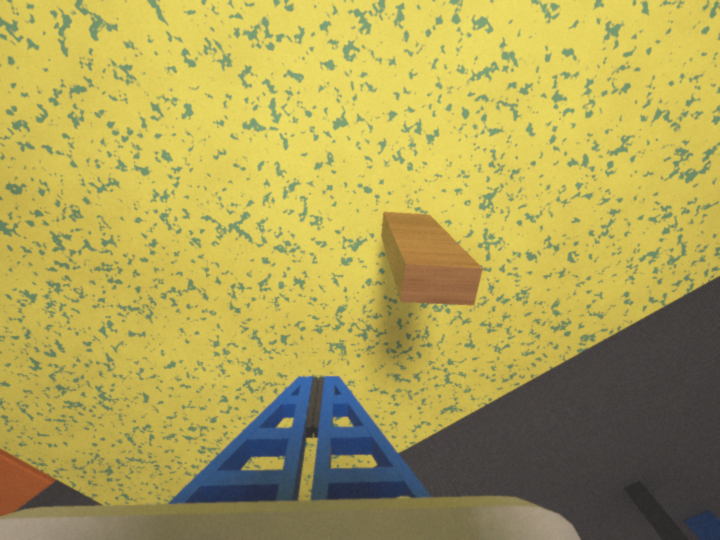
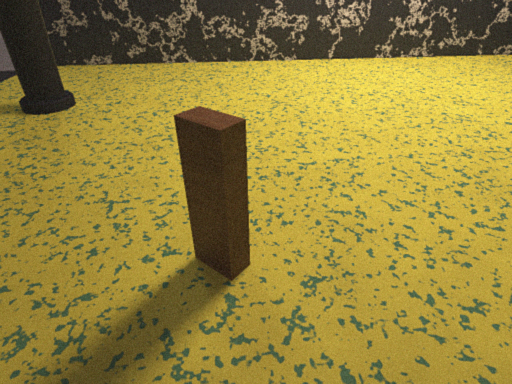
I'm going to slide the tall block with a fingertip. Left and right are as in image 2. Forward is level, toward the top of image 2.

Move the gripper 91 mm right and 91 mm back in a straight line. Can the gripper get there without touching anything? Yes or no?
Yes
